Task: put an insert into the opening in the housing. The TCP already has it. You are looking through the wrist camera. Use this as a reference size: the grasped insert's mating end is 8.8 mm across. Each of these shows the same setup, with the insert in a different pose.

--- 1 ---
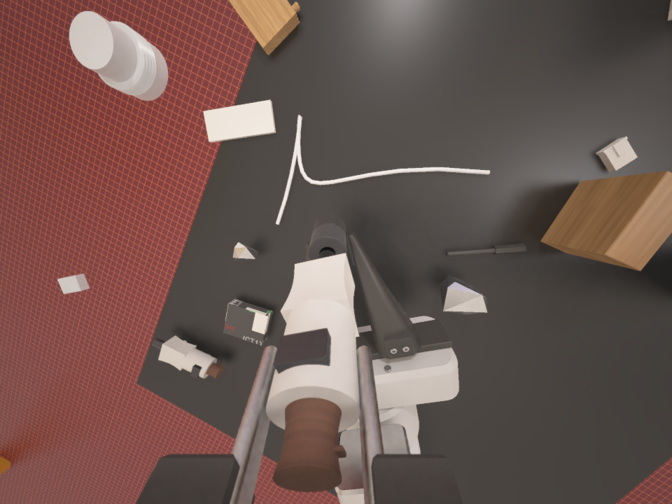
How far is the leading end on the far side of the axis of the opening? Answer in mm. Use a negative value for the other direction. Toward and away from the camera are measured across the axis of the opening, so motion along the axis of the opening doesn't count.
0.0
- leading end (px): (327, 257)
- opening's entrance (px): (327, 254)
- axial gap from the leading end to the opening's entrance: 3.0 mm

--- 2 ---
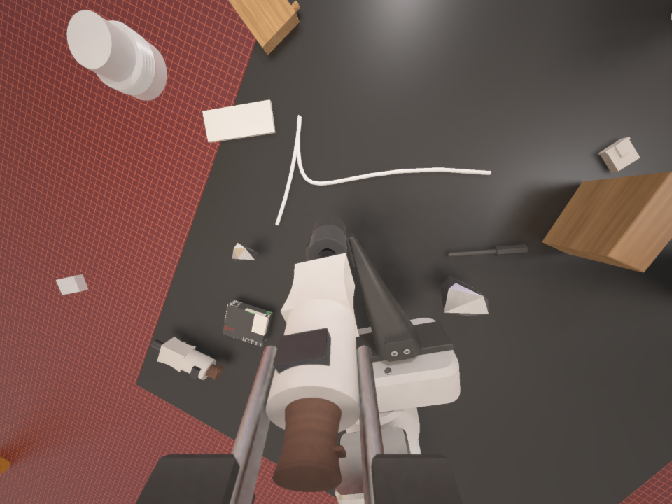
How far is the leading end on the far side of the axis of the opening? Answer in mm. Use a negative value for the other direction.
0.0
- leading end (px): (327, 257)
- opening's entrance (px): (327, 256)
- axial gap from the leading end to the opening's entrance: 1.1 mm

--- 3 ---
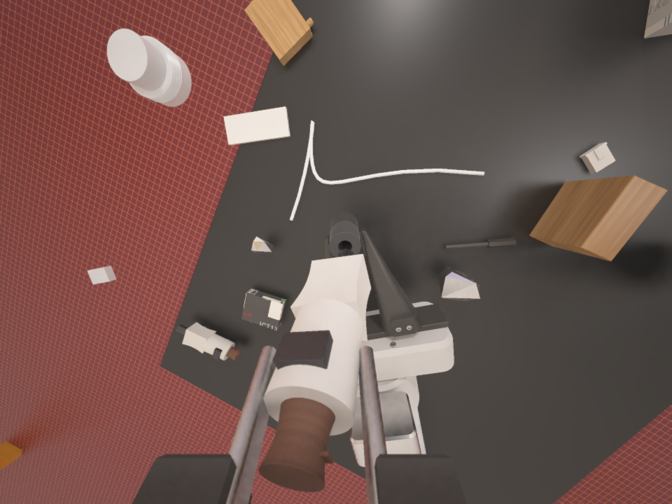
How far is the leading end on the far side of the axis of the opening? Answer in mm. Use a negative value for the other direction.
-10.8
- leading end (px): (346, 255)
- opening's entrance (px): (345, 246)
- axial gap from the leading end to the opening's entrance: 28.2 mm

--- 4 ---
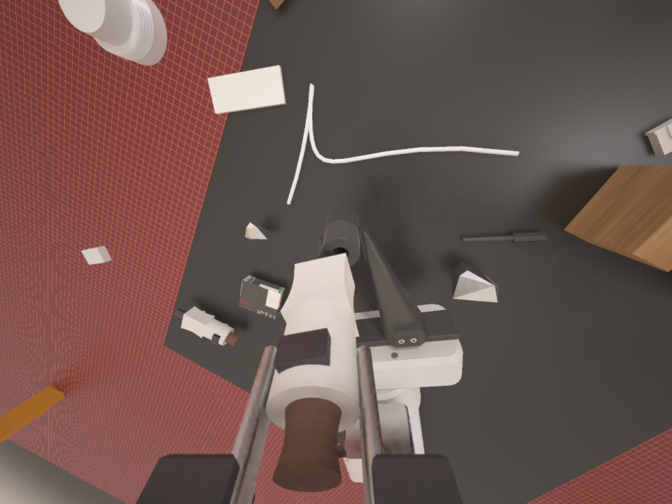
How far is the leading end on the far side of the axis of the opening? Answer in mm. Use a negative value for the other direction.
1.0
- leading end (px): (327, 257)
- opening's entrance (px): (340, 254)
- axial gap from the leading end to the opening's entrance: 2.5 mm

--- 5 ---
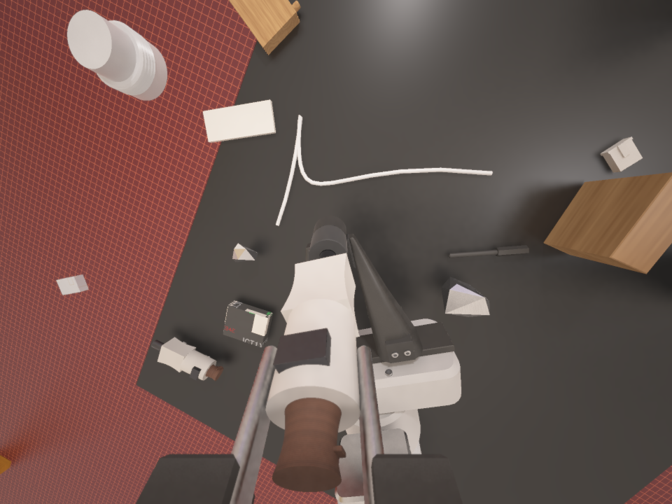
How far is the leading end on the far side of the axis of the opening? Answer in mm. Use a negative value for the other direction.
0.0
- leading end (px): (328, 257)
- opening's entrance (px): (328, 256)
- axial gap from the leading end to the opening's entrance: 0.2 mm

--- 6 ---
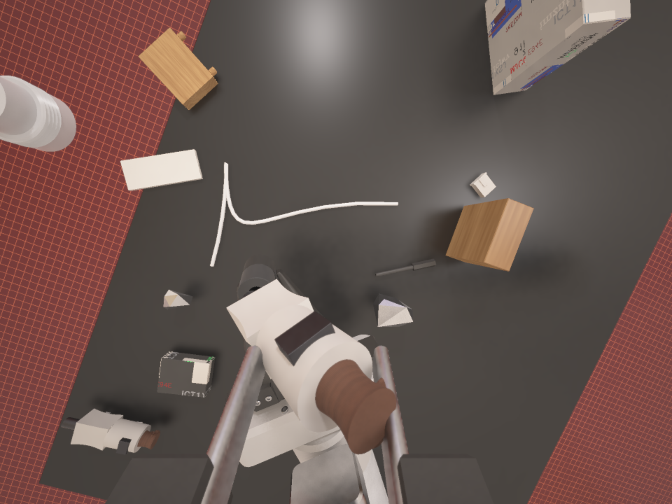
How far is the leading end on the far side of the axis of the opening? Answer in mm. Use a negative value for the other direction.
-6.6
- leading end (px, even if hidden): (250, 298)
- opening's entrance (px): (256, 293)
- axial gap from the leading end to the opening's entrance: 16.2 mm

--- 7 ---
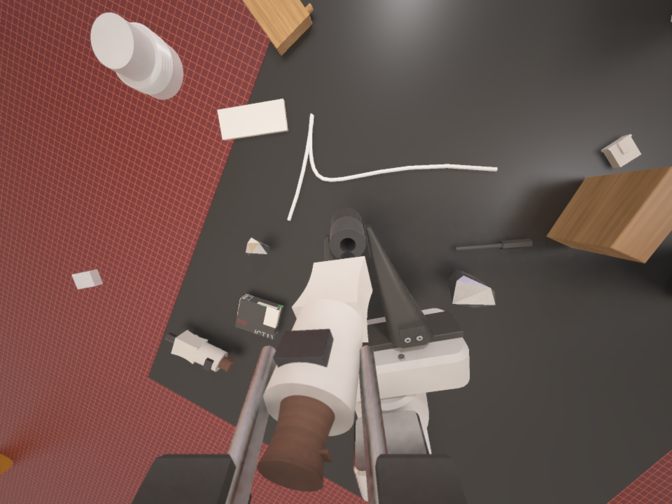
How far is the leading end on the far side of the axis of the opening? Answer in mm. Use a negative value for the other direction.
1.8
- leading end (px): (348, 258)
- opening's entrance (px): (347, 245)
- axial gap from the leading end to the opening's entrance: 11.7 mm

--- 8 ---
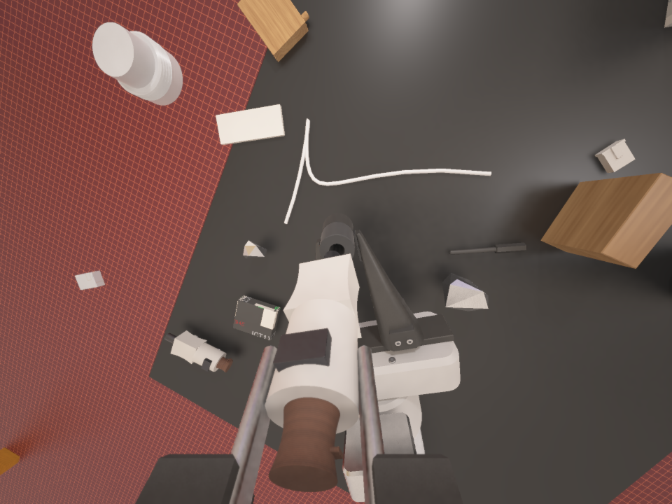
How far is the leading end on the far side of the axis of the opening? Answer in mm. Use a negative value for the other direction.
-2.7
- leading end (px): (332, 257)
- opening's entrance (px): (337, 250)
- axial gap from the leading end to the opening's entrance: 12.2 mm
